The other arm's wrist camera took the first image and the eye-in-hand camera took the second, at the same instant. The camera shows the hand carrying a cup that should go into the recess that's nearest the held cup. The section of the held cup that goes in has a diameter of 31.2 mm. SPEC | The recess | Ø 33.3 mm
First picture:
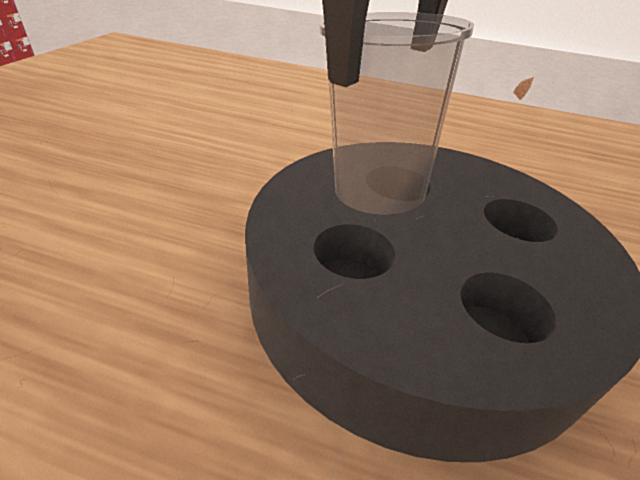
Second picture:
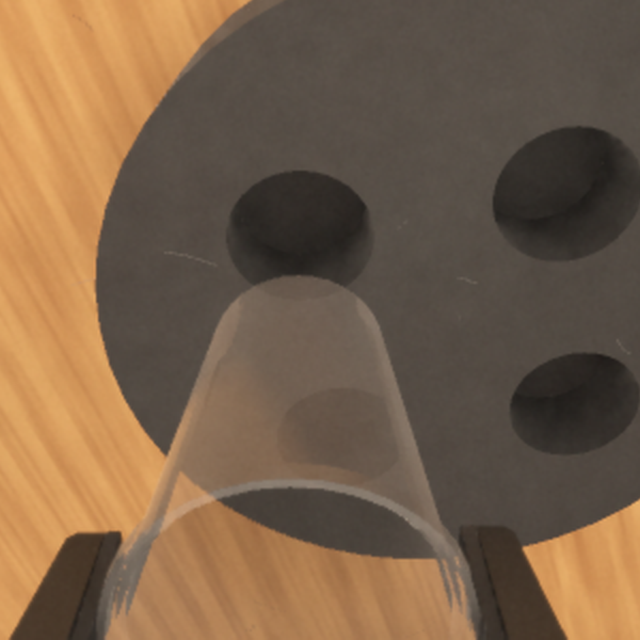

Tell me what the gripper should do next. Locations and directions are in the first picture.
Tilt the cup's rear end 5 deg right and 2 deg closer to the camera, pivoting on its tip. Shift the cup 5 mm left and 2 mm farther from the camera. Then guide it straight in.
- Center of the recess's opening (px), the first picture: (354, 249)
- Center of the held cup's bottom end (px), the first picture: (380, 190)
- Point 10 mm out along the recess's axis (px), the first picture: (357, 230)
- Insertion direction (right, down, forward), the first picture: [-0.07, 0.75, 0.66]
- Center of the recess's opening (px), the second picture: (300, 238)
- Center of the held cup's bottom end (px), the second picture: (298, 352)
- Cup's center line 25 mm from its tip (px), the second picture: (295, 454)
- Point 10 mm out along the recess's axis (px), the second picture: (299, 262)
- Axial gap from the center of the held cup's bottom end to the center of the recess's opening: 31 mm
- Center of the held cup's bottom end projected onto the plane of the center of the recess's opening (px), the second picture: (300, 260)
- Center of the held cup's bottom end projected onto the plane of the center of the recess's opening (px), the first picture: (366, 255)
